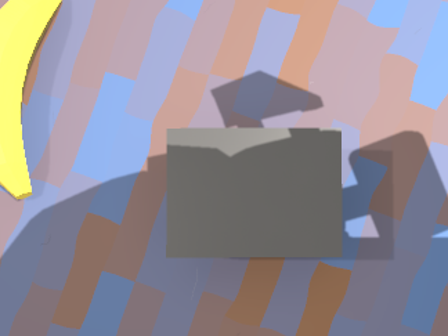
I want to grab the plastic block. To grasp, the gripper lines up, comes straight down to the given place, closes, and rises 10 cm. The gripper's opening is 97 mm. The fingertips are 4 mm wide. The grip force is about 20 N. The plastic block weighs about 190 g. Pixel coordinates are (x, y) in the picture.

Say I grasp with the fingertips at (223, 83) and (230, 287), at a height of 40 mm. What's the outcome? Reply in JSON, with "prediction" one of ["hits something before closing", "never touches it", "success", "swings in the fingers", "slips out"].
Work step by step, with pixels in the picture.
Way in: clear.
The fingers overlap it by 3 mm from their tips.
Width at the pads: 60 mm
Once gripped, the pads press on it head-on.
Weight: about 190 g
Center of mass: (256, 197), 13 mm horizontally from the middle of where it's gripped
The pads can hold that.
Answer: {"prediction": "success"}
